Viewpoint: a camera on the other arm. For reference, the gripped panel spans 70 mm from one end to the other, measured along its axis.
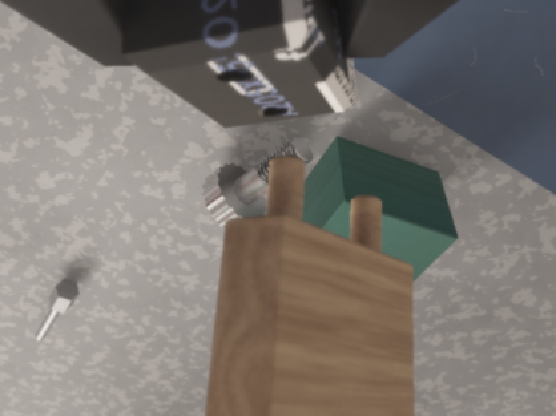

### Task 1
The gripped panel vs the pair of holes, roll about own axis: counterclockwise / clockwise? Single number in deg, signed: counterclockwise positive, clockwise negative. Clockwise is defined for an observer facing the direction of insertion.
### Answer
22

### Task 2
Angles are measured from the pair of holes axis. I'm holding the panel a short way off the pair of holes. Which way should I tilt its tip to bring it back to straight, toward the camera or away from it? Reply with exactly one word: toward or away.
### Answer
toward

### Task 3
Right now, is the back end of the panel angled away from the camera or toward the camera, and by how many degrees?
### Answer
Toward the camera, 6 degrees

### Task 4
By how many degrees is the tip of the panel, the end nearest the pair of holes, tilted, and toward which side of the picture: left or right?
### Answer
8° to the right

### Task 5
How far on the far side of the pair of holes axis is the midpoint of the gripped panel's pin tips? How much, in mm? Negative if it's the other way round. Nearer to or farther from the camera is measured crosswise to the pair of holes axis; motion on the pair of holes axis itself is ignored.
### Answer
-5.1

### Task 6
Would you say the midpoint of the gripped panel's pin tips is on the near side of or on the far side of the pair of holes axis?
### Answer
Near side

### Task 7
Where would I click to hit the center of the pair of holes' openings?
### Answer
(256, 95)

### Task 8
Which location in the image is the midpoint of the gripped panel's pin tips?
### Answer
(330, 179)

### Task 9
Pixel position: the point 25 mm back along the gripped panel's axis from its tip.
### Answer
(322, 370)

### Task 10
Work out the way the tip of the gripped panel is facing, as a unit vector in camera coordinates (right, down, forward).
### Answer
[0.10, -0.91, 0.40]

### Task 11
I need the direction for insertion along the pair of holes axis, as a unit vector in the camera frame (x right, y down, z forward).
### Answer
[-0.05, -0.95, 0.31]

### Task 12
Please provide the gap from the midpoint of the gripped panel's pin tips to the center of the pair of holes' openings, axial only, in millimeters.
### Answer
15.2 mm

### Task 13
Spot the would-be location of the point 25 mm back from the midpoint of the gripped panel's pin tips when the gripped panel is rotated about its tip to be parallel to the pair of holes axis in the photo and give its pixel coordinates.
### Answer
(349, 370)

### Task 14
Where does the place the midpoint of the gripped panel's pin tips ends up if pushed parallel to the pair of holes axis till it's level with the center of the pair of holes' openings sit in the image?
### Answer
(319, 79)
